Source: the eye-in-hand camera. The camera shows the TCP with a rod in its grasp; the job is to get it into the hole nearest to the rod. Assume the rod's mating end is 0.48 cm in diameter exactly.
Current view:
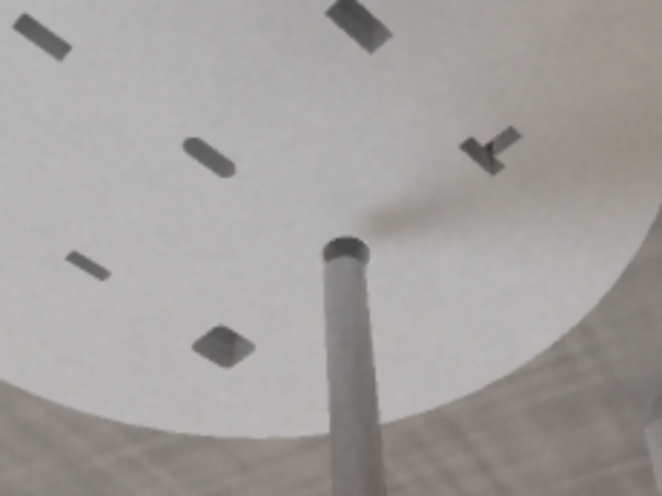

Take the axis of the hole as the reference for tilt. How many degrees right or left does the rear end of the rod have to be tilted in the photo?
4° left.
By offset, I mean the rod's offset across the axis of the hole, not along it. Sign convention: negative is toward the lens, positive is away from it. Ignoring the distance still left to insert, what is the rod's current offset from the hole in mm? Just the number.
-3.9
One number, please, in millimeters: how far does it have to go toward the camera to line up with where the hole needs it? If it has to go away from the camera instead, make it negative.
-3.9 mm
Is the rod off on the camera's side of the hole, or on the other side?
the camera's side
